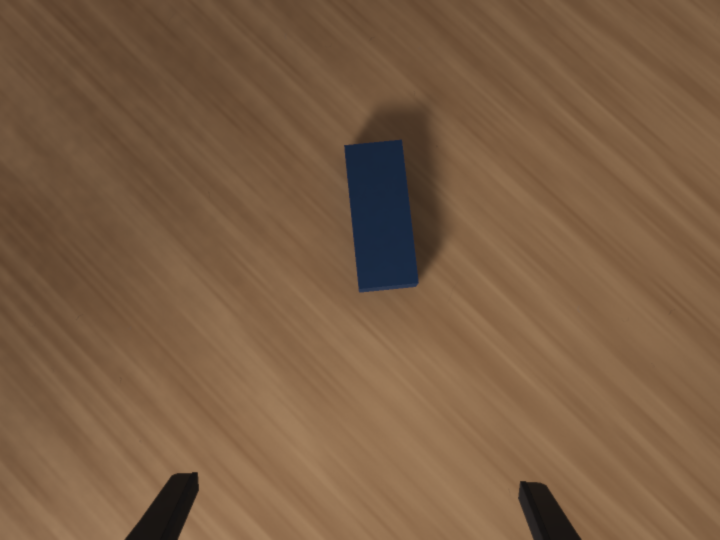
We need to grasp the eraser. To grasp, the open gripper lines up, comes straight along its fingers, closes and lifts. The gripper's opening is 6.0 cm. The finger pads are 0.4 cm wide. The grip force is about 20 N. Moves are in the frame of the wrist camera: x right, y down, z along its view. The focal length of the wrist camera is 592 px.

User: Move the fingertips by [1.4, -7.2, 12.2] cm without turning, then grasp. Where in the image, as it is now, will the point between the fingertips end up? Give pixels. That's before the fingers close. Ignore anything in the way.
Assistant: [395, 190]

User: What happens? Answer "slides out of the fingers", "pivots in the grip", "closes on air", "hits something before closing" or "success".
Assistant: closes on air

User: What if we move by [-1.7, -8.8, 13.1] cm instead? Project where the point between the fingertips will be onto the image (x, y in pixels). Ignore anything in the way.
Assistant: [317, 153]

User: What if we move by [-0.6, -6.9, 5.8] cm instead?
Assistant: [337, 170]

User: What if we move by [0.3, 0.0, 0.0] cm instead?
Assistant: [374, 484]

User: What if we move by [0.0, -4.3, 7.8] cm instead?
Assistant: [359, 260]

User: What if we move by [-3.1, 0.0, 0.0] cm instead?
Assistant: [194, 484]
